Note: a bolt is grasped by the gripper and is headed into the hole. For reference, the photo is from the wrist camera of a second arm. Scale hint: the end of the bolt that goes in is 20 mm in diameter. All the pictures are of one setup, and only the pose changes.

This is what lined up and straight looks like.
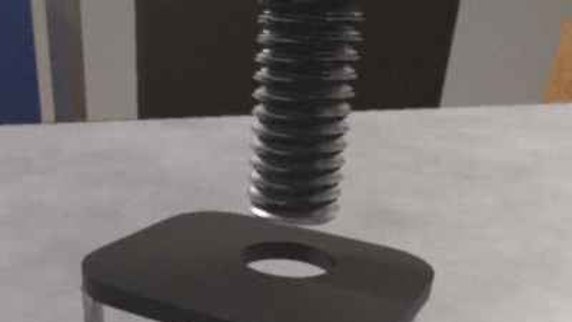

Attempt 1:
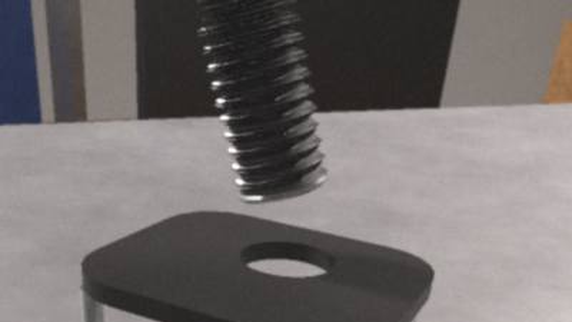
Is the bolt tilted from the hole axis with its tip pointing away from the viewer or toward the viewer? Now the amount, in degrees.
toward, 1.1°

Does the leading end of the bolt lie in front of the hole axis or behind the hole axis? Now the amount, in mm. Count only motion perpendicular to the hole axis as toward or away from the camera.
behind, 2.1 mm

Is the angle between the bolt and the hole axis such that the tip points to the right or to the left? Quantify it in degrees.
right, 16.7°

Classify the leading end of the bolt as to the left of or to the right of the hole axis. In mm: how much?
left, 2.3 mm
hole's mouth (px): (287, 258)
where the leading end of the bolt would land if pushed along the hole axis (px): (277, 253)
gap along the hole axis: 14.2 mm

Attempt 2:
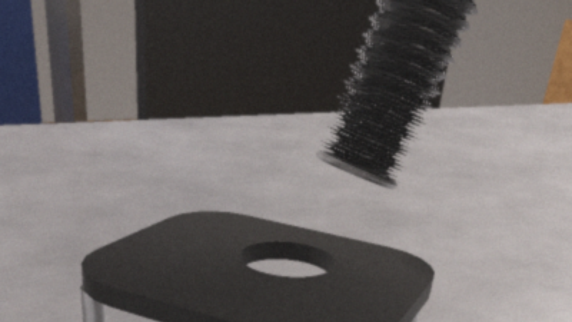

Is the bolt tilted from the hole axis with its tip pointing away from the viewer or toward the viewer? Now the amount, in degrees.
toward, 9.6°

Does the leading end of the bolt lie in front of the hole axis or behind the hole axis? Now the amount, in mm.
behind, 11.4 mm

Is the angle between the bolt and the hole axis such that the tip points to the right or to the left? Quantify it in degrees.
left, 16.3°

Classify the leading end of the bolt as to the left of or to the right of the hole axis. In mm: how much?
right, 12.5 mm
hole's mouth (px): (287, 258)
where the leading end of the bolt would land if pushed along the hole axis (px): (344, 246)
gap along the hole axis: 16.8 mm

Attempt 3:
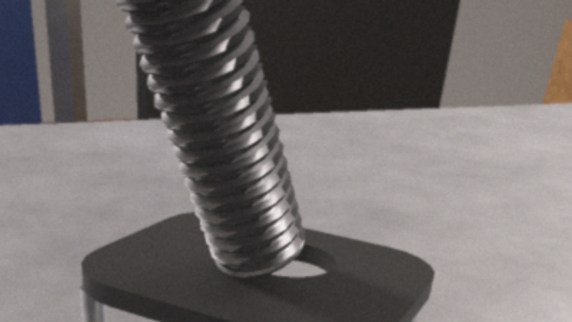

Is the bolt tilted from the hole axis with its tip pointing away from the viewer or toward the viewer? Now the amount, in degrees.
away, 17.4°

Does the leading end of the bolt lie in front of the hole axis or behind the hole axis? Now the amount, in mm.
in front, 7.0 mm

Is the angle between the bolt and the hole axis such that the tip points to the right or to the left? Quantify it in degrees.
right, 17.5°

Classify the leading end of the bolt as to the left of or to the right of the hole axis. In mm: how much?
left, 6.0 mm
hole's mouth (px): (287, 258)
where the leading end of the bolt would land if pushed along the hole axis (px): (258, 267)
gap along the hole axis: 3.9 mm

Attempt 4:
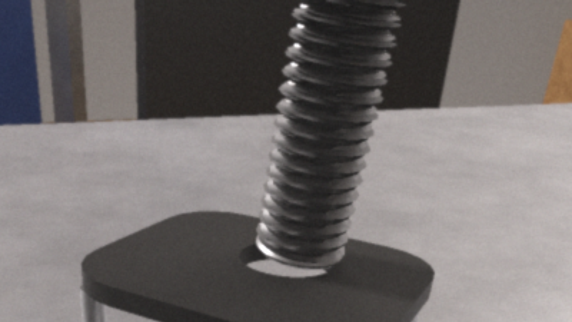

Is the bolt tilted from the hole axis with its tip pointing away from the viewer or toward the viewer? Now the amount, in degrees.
away, 4.3°

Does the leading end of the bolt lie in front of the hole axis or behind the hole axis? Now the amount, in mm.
behind, 0.6 mm

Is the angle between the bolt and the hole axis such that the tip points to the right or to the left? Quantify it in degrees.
left, 5.2°

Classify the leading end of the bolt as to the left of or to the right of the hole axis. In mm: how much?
right, 2.3 mm
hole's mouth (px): (287, 258)
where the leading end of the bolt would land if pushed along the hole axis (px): (297, 258)
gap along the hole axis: 1.8 mm
